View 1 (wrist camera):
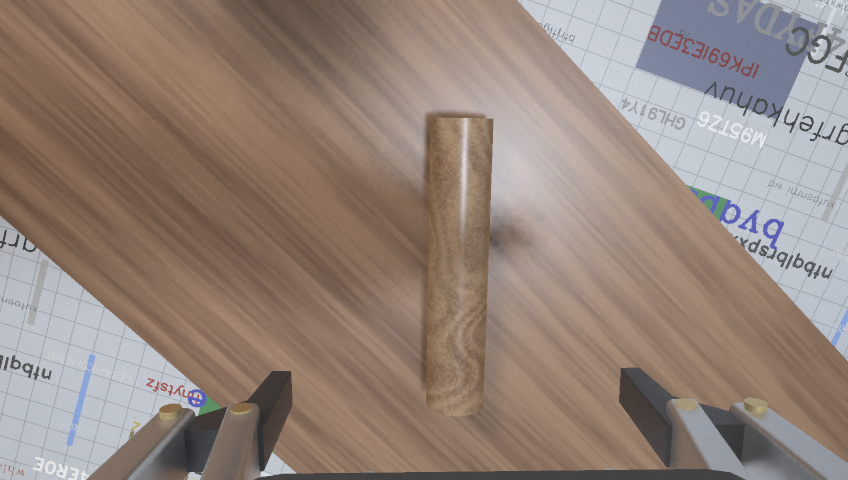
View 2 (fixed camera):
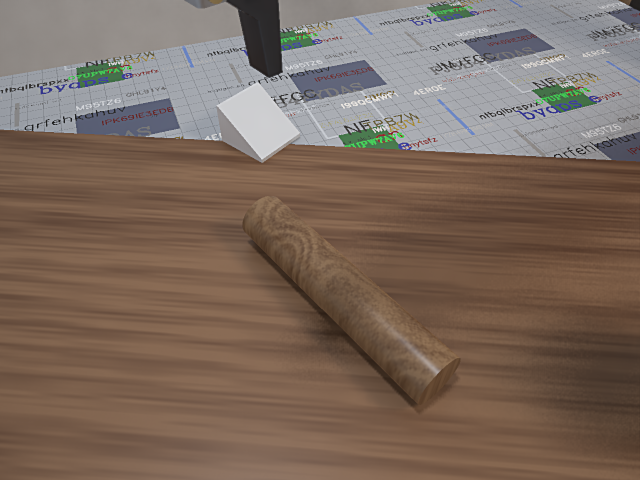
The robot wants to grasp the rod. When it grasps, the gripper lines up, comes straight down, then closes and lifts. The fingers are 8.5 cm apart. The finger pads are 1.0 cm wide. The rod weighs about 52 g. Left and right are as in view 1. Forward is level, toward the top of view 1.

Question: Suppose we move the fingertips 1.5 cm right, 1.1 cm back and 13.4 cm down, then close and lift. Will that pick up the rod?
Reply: Yes
